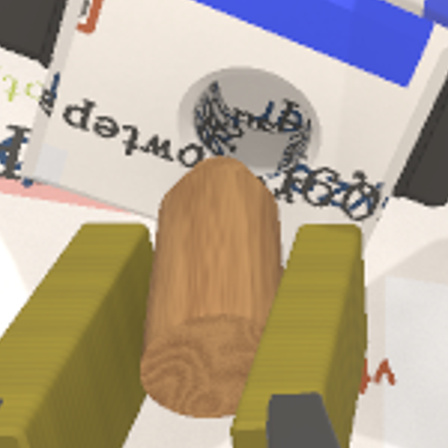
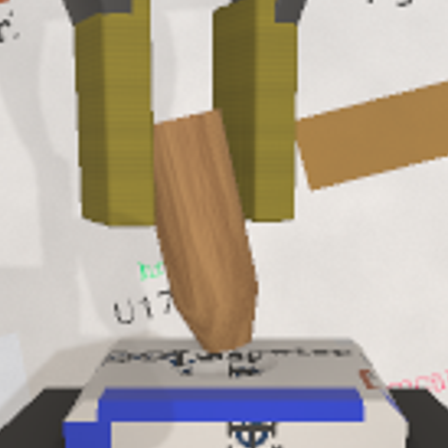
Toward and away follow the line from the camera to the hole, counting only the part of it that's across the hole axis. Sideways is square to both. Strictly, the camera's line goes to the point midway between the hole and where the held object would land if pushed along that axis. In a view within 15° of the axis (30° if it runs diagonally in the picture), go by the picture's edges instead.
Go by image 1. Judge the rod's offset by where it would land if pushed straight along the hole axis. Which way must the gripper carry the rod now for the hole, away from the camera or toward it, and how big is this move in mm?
Toward the camera, 9 mm.
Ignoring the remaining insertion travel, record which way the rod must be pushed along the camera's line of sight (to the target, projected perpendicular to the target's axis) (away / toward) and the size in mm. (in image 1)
Toward, 9 mm
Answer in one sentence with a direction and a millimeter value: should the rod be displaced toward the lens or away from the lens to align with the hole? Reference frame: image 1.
It should be displaced 9 mm toward the lens.
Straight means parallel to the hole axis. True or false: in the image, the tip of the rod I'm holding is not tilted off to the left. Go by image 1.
False
